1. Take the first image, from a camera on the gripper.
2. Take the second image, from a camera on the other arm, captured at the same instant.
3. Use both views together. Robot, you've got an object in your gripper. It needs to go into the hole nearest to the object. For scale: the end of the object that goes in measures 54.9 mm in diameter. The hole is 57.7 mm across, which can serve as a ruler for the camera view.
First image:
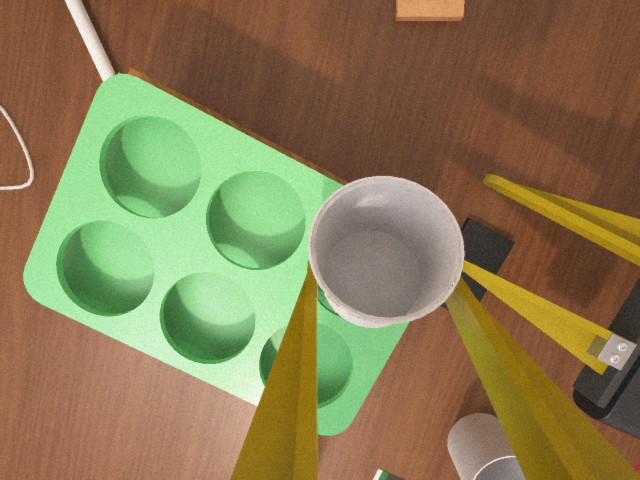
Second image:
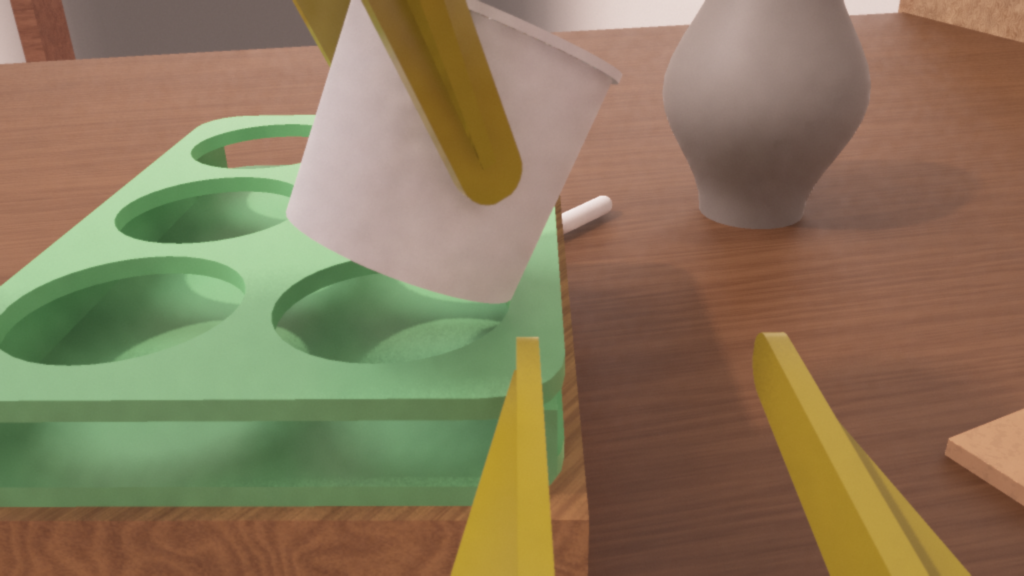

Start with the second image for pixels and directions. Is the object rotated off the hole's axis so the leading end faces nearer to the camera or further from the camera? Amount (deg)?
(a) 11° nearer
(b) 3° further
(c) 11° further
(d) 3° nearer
a

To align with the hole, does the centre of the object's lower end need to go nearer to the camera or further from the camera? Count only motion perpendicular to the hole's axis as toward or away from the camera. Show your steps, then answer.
The second image: leading end at (402, 252), hole at (392, 302)
The first image: leading end at (371, 276), hole at (357, 272)
Let g be the gap along the axis, d the offset away from the second image's camera, and s the offset to the right in the second image
s ≈ 3.3 mm
In the second image it looks 11.2 mm out along the axis: 0.89 g + 0.45 d = 11.2
In the first image it looks 5.0 mm out along the axis: 0.25 g - 0.64 d - 0.73 s = 5.0
Solving: g = 15.4 mm, d = -5.6 mm
Final answer: Further

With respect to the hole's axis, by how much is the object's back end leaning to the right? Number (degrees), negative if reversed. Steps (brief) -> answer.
Leading end at (402, 252)
50 mm back along its center line: (482, 45)
If it were straight, that would be at (383, 30)
The difference has a component of 99.8 px to the right
At about 4.7 px/mm, that's 99.8 / 4.7 = 21.2 mm
Its back end leans asin(21.2 / 50) = 25° that way, so its leading end points to the left
Final answer: 25
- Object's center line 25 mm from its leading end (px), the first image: (376, 264)
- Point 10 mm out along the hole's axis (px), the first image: (358, 276)
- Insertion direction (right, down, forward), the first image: [0.00, -0.14, 0.99]
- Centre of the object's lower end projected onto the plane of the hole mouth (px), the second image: (407, 311)
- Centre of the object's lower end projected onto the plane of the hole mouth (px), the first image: (367, 270)

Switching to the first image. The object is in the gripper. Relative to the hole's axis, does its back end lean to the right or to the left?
Left

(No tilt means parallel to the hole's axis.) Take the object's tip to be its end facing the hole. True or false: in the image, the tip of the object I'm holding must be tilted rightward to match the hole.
False
